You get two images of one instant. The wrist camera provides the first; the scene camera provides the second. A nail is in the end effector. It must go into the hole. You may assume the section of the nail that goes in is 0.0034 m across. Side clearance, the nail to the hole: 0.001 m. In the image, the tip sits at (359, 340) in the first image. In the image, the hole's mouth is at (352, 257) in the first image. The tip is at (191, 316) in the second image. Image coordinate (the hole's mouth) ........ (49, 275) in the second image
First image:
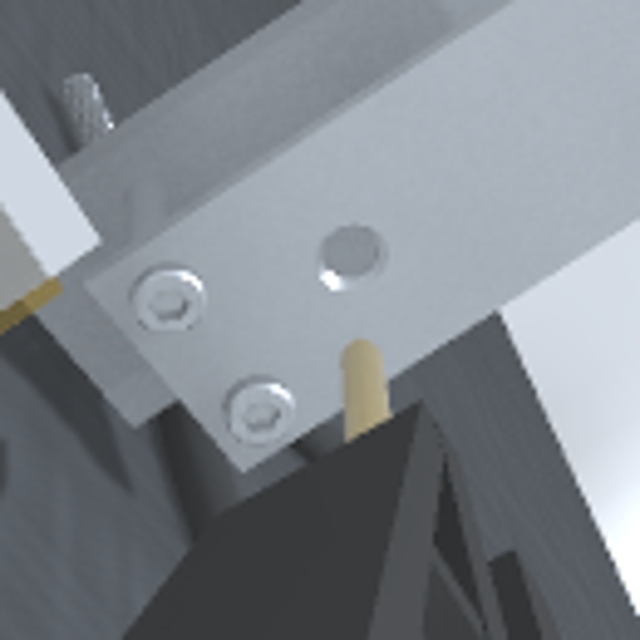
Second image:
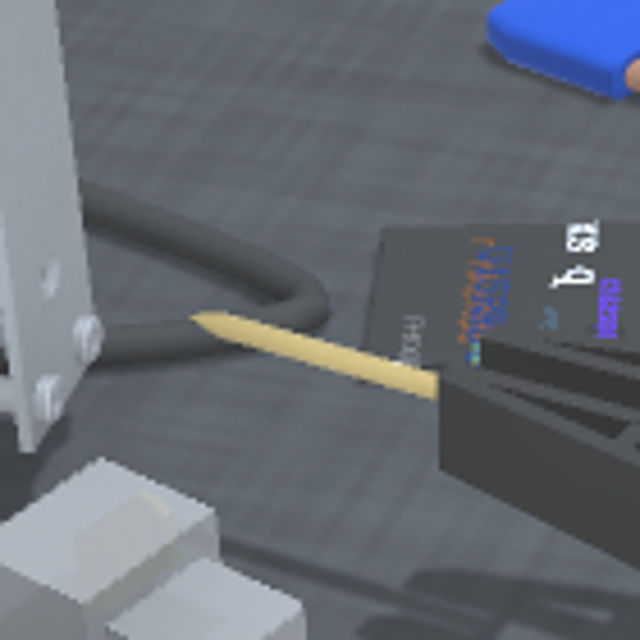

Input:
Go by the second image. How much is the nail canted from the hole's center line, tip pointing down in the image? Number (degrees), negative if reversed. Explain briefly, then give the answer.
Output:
Tip at (191, 316)
30 mm back along its center line: (377, 369)
If it were straight, that would be at (401, 337)
The difference has a component of 34.8 px down in the image
At about 7.39 px/mm, that's 34.8 / 7.39 = 4.7 mm
Its tail end leans asin(4.7 / 30) = 9° that way, so its tip points up in the image
Answer: -9
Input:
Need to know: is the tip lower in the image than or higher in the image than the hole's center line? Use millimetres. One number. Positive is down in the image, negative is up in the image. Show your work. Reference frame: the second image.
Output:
Tip at (191, 316), hole at (49, 275)
Gap along the axis ≈ 22.8 mm
Pushed straight in, it lands at (35, 300)
Its miss has a component of 26.3 px down in the image
Scale that way ≈ 7.2 px/mm
Offset = 26.3 / 7.2 = 3.7 mm
Answer: 3.7
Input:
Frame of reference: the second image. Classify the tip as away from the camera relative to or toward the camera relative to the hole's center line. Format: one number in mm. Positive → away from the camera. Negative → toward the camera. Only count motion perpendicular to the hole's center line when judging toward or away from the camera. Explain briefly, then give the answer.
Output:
The second image: tip at (191, 316), hole at (49, 275)
The first image: tip at (359, 340), hole at (352, 257)
Let g be the gap along the axis, d the offset away from the second image's camera, and s the offset downward in the second image
s ≈ 3.7 mm
In the second image it looks 19.8 mm out along the axis: 0.94 g + 0.35 d = 19.8
In the first image it looks 6.5 mm out along the axis: 0.5 g + 0.81 d - 0.31 s = 6.5
Solving: g = 22.8 mm, d = -4.6 mm
Answer: -4.6
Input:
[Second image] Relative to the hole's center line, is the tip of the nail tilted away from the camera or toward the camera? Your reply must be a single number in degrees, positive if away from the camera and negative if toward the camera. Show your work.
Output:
If it were straight, the nail would be seen about 72° from end-on
It's seen about 59° from end-on
Its tail end leans 72 - 59 = 13° toward the camera, so its tip points away from the camera
Answer: 13
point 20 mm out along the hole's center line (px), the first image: (394, 368)
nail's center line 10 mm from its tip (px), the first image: (363, 379)
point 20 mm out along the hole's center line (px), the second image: (186, 289)
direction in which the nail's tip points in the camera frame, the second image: [-0.89, -0.22, 0.39]
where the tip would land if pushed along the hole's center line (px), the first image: (314, 216)
